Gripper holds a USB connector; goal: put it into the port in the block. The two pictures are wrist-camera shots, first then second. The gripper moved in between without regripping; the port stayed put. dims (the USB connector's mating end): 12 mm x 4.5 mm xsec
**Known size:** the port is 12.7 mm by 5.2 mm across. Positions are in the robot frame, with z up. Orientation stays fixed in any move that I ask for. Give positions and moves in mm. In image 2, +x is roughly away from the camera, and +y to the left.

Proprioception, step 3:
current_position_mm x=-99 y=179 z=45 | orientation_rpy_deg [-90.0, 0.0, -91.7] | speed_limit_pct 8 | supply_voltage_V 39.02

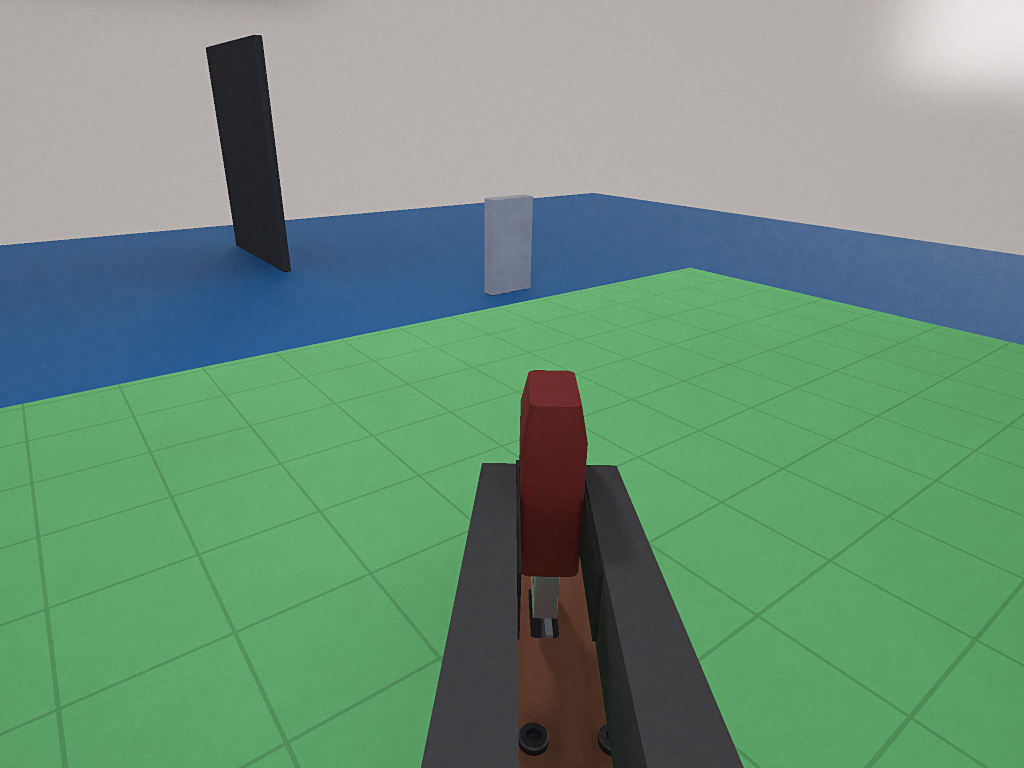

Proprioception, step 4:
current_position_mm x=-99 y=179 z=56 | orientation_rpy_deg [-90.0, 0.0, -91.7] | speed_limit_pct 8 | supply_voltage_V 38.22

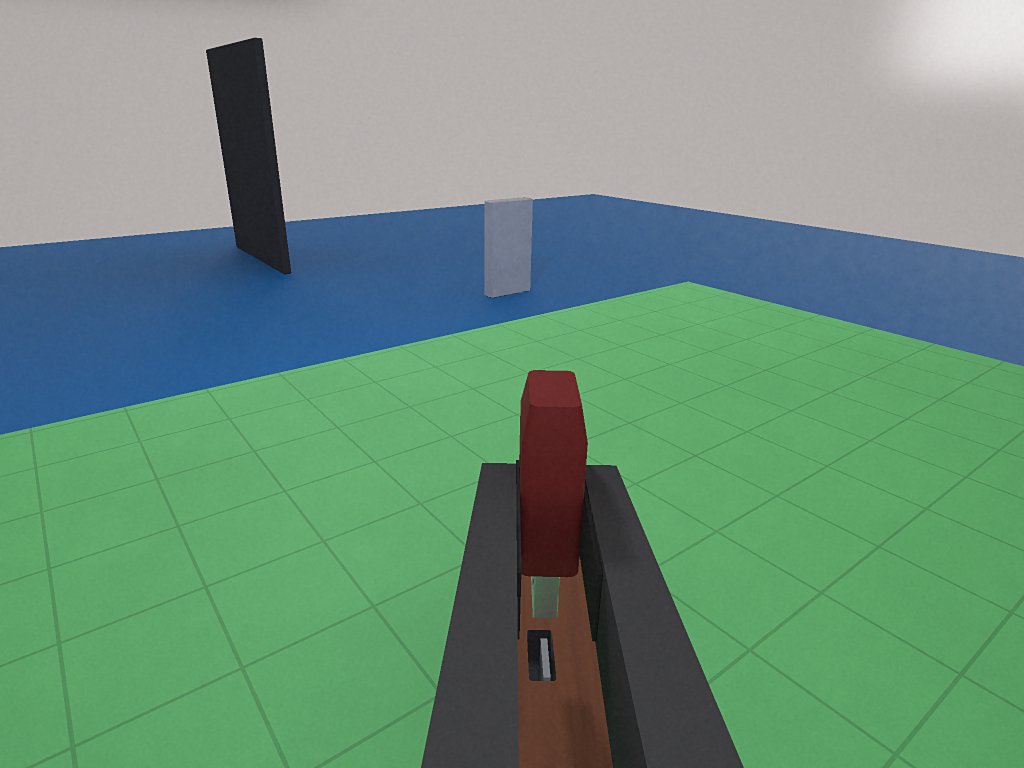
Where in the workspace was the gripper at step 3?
x=-99 y=179 z=45
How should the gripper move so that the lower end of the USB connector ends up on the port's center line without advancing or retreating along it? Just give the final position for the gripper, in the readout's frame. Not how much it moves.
x=-100 y=179 z=56
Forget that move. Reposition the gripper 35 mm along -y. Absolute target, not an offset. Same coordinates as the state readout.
x=-99 y=144 z=56
